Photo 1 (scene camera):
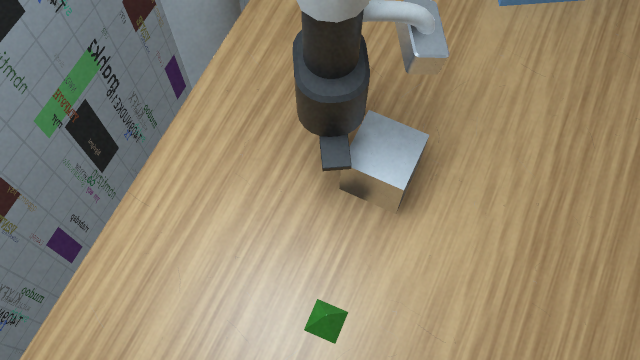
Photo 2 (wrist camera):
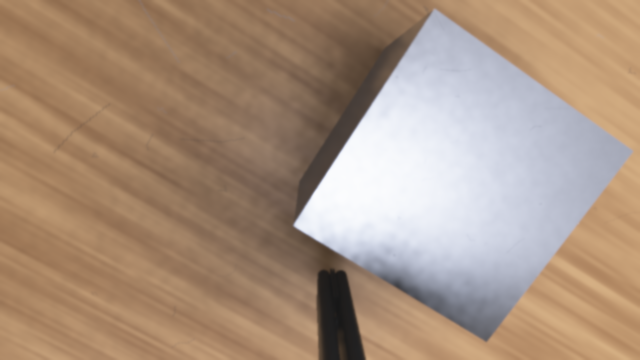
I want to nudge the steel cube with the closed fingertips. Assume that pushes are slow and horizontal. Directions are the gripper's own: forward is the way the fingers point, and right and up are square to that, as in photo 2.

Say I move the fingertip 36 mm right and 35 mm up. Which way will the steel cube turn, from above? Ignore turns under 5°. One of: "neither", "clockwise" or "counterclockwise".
counterclockwise

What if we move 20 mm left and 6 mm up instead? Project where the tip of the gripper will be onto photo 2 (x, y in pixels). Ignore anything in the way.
(275, 271)

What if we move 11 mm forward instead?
(329, 275)
